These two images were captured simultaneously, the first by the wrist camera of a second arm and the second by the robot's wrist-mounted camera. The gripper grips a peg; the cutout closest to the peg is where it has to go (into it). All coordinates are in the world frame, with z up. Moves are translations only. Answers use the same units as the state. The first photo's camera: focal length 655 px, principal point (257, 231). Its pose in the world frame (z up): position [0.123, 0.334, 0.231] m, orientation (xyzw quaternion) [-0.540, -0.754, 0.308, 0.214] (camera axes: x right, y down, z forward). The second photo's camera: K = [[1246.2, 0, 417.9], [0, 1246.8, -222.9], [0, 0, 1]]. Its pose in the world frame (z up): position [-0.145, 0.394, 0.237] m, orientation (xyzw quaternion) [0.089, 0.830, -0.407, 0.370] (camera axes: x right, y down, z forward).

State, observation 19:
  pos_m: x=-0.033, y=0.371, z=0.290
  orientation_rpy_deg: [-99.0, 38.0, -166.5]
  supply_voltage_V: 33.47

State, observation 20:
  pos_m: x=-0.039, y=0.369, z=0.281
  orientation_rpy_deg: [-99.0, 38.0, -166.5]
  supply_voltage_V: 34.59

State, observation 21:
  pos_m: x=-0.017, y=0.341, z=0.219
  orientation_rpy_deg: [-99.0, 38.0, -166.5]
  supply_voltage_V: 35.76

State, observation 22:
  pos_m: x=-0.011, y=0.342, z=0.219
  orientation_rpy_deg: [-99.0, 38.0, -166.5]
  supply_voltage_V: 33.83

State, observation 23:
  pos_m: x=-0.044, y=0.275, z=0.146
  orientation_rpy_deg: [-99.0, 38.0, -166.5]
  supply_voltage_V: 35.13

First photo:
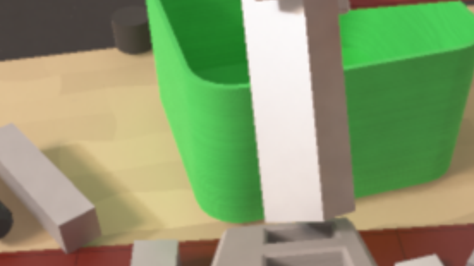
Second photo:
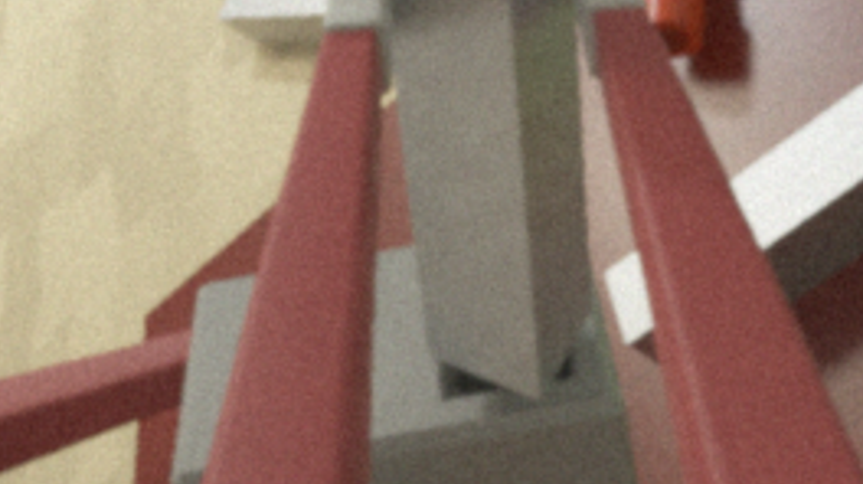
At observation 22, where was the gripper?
x=-0.011, y=0.342, z=0.219

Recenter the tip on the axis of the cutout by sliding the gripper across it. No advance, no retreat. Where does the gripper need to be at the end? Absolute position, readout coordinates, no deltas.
x=-0.041, y=0.272, z=0.147

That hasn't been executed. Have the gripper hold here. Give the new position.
x=-0.044, y=0.275, z=0.146

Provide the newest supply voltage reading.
35.13 V
